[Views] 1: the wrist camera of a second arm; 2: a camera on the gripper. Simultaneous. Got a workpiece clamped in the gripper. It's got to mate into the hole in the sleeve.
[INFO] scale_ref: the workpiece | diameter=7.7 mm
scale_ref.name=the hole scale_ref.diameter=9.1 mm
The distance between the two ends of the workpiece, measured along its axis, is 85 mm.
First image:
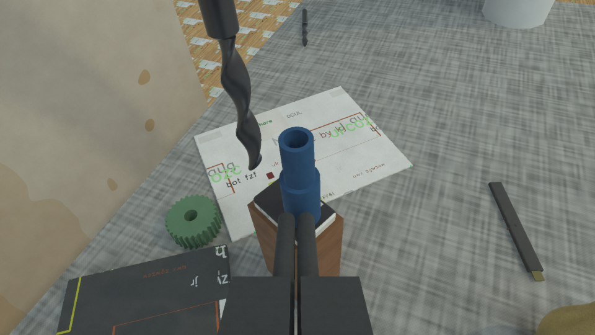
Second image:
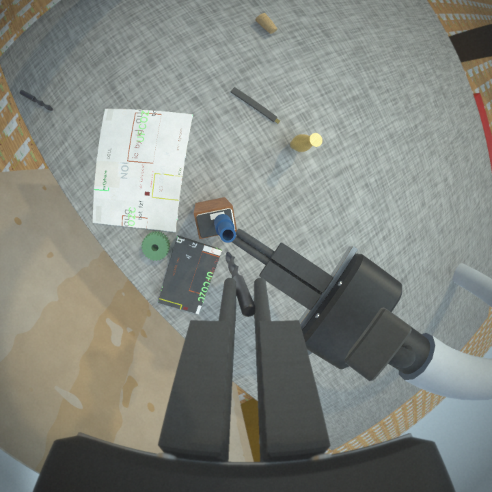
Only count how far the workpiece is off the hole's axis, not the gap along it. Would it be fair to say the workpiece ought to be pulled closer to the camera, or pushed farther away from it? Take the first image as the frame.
pushed
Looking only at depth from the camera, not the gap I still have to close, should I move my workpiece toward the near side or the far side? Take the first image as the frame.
Toward the far side.
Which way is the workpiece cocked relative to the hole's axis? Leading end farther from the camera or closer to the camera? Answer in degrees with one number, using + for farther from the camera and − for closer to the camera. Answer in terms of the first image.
0.0
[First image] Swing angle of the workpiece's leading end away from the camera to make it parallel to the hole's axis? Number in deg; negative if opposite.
0.0
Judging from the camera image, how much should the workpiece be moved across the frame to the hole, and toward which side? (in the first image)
15.3 mm toward the right
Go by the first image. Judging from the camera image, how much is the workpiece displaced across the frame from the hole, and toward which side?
15.3 mm toward the left
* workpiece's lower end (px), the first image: [255, 162]
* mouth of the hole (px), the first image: [295, 138]
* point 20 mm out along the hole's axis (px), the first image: [291, 93]
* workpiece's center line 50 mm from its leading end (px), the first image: [220, 18]
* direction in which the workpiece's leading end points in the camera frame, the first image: [0.06, 0.64, 0.76]
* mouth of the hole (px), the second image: [227, 235]
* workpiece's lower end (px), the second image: [229, 255]
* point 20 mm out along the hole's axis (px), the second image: [231, 242]
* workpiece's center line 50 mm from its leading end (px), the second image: [238, 282]
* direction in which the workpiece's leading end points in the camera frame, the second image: [-0.18, -0.30, 0.94]
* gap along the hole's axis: 0.2 mm
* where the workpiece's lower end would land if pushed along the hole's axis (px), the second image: [229, 255]
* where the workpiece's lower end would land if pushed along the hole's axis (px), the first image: [255, 162]
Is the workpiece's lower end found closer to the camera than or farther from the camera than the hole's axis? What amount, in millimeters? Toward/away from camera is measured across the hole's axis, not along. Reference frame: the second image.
farther, 16.7 mm
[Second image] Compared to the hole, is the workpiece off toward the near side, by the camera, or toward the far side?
Toward the far side, 16.7 mm.
